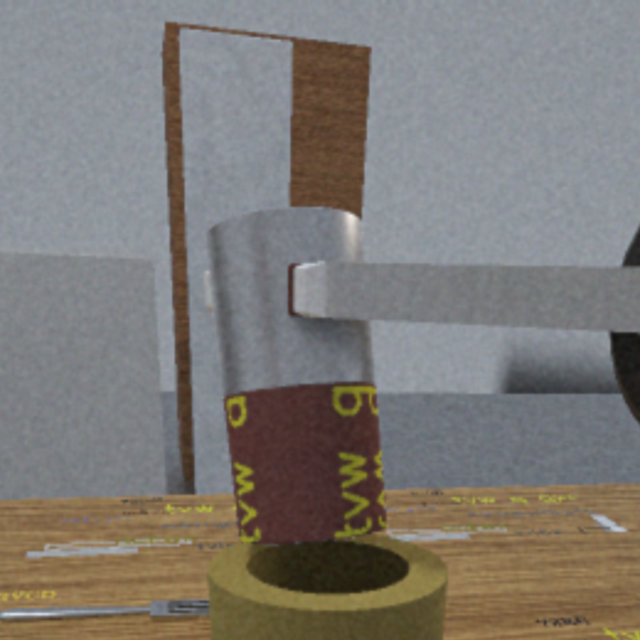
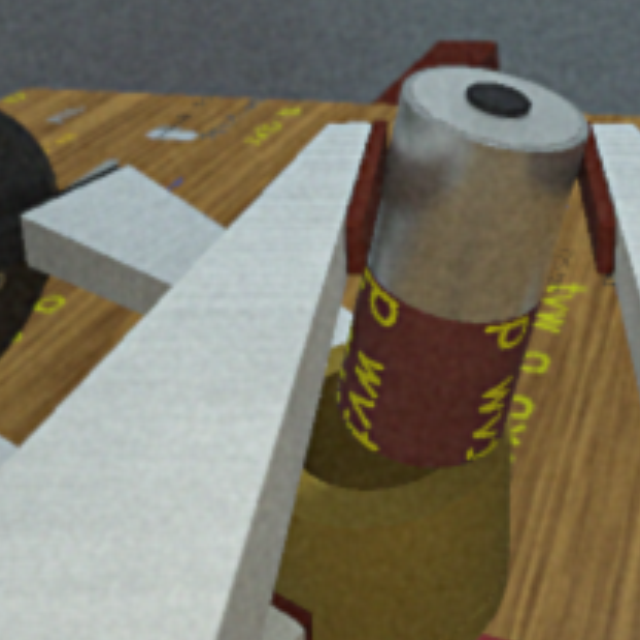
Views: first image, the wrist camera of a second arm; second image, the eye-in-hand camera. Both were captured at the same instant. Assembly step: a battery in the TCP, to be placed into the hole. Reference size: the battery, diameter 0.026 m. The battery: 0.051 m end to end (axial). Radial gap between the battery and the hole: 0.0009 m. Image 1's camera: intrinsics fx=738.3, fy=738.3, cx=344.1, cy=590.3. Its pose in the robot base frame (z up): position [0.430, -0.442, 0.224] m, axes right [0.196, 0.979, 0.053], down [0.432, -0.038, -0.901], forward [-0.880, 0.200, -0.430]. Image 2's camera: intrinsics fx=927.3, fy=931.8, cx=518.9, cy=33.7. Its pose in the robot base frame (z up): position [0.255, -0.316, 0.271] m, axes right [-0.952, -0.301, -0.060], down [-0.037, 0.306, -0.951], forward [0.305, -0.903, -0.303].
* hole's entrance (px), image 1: x=328, y=564
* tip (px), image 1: x=313, y=534
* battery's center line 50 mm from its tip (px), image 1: x=284, y=231
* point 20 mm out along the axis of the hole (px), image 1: x=330, y=446
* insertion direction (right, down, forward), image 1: [-0.03, 0.93, 0.36]
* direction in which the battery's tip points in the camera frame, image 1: [0.09, 0.98, 0.18]
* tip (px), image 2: x=421, y=403
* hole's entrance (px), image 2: x=379, y=419
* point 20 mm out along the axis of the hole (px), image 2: x=375, y=306
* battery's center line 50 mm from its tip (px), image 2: x=497, y=103
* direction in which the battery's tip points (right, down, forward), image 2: [-0.24, 0.93, 0.30]
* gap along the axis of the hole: 3 mm
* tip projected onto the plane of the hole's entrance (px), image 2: x=422, y=422
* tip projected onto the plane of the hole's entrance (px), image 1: x=313, y=553

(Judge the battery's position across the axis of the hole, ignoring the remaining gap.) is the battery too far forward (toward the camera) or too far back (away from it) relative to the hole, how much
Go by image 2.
too far forward, 1 mm

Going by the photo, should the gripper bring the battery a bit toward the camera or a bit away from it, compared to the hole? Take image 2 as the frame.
A bit away from the camera, 1 mm.

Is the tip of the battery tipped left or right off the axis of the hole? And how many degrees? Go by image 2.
left, 13 deg

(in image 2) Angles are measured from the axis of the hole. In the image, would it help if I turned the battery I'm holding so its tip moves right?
Yes

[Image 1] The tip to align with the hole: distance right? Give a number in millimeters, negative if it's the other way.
3

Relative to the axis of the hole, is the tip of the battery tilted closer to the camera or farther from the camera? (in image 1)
closer

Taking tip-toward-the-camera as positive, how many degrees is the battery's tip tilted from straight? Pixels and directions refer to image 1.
11 degrees
